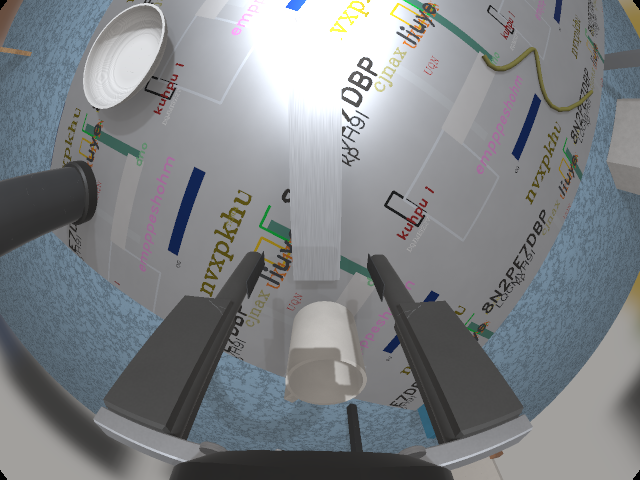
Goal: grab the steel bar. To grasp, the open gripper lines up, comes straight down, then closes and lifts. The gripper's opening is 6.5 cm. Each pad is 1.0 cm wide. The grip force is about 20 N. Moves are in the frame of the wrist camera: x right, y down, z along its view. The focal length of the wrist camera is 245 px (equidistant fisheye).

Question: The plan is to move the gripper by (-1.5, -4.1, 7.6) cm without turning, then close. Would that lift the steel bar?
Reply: No
